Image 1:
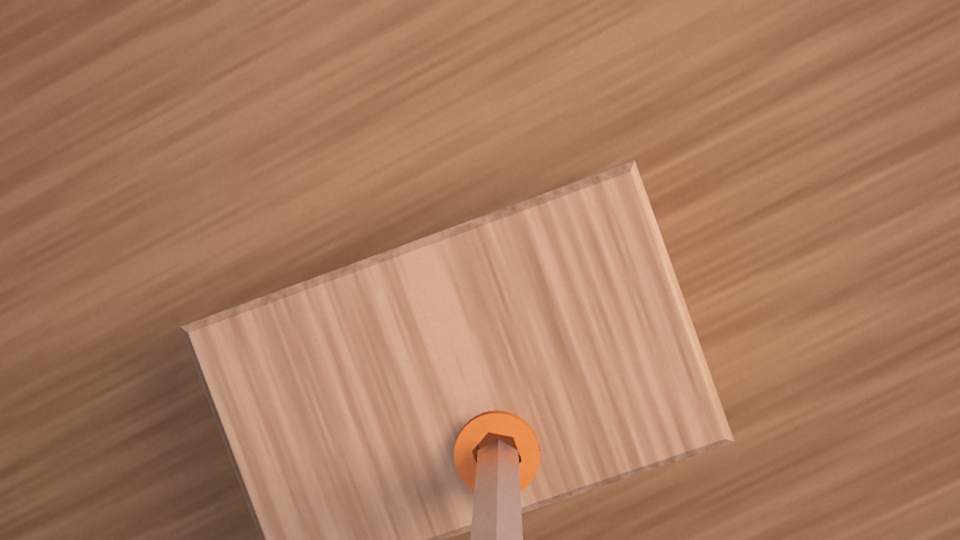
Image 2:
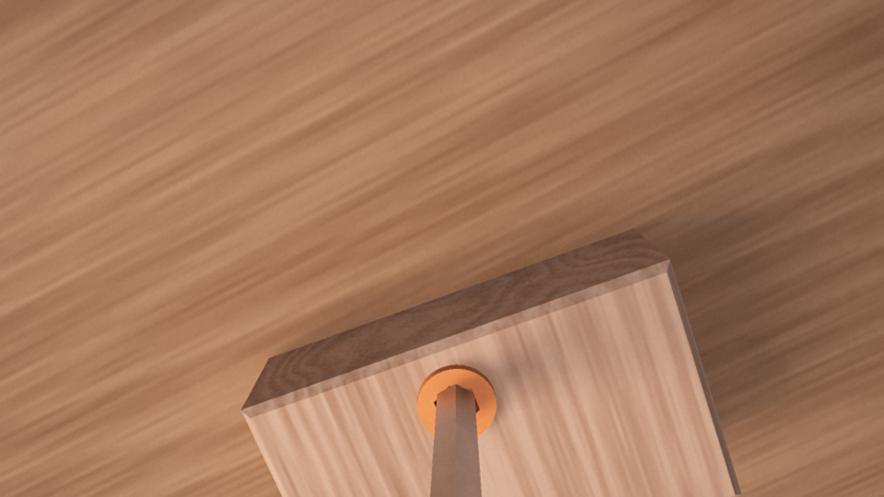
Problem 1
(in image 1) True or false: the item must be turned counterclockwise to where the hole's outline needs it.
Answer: True
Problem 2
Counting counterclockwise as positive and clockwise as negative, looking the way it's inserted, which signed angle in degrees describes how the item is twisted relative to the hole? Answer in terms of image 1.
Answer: -20.5°
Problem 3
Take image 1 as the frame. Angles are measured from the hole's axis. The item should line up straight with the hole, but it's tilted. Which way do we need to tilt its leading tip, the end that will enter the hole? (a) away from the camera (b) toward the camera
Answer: a
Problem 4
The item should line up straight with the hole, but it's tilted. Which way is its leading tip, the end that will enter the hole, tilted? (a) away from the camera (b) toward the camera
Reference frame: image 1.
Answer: b
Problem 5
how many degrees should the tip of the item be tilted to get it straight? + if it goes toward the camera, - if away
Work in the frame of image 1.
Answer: -4.7°
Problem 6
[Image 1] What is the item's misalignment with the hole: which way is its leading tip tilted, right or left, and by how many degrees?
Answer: Left, 2.3 degrees
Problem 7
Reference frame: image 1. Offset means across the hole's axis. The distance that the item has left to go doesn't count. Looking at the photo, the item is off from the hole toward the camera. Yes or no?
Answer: No
